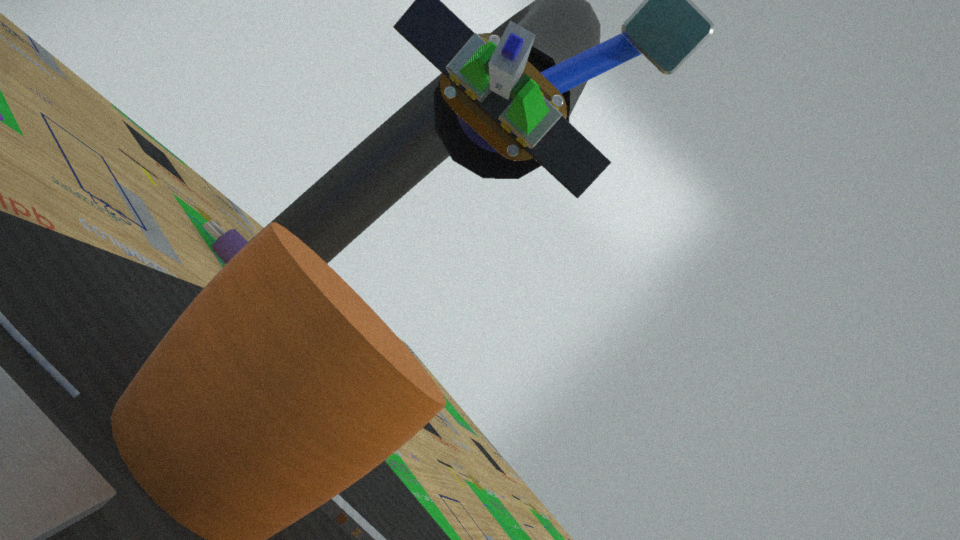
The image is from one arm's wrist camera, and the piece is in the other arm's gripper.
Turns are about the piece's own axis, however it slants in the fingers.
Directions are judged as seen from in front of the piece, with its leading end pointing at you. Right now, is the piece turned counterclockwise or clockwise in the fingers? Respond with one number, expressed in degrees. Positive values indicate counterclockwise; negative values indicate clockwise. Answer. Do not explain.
13.8
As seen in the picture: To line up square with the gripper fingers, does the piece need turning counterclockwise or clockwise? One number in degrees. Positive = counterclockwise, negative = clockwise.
-13.8
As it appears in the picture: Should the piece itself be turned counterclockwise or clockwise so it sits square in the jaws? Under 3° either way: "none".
clockwise
